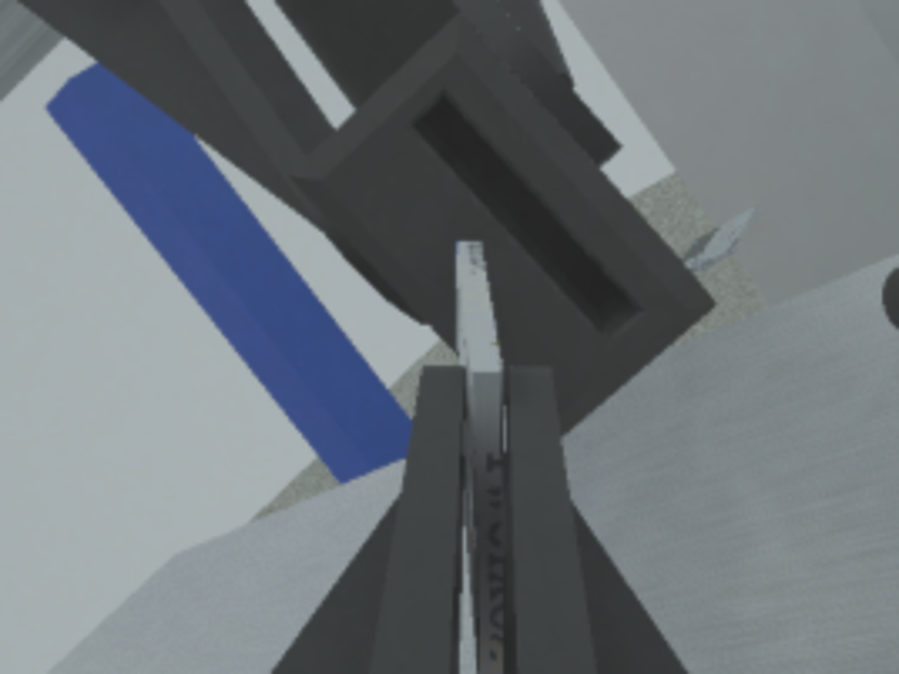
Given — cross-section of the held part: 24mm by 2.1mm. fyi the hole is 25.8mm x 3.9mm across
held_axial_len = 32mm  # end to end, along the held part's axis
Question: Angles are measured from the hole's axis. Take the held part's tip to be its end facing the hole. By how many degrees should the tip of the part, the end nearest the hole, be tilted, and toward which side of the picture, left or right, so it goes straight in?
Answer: 3° to the right

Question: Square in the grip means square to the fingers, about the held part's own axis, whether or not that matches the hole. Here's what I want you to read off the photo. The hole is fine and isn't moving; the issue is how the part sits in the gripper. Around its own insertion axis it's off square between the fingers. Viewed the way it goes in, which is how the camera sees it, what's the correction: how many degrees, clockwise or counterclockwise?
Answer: 2 degrees clockwise

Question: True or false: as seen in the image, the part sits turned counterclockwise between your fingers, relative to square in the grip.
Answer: True

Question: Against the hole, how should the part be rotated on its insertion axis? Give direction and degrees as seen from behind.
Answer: Anticlockwise 41°

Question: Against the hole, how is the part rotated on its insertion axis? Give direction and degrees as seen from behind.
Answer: Clockwise 41°

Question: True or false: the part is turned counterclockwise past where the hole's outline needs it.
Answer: False

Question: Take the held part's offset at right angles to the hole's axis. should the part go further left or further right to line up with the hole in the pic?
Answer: further right

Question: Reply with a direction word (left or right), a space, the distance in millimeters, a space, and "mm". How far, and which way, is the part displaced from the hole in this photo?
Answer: left 4.9 mm

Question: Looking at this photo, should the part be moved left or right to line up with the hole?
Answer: It should be moved right.

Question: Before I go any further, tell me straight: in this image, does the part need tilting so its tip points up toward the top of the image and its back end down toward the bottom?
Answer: No

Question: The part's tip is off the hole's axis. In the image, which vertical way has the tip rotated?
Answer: Up

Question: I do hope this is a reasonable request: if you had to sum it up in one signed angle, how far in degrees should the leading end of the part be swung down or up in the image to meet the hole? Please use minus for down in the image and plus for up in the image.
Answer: -6°

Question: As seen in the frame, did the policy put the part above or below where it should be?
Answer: Below
